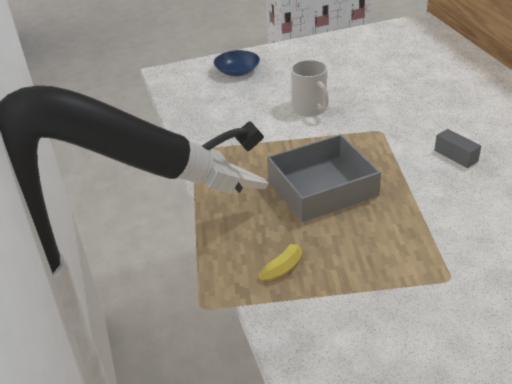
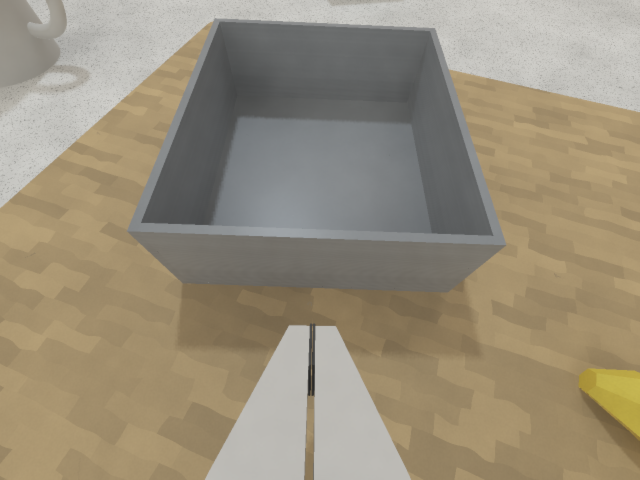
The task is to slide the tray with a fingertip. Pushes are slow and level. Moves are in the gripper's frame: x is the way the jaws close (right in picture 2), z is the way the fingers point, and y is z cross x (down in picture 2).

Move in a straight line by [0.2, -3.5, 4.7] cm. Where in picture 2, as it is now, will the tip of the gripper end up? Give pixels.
[320, 198]

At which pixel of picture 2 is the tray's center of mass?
[320, 153]

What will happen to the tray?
It slides along with almost no turn.

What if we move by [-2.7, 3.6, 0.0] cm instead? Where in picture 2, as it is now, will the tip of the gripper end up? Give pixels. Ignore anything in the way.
[239, 409]

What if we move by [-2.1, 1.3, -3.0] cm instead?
[228, 460]

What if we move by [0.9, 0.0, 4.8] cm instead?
[332, 267]
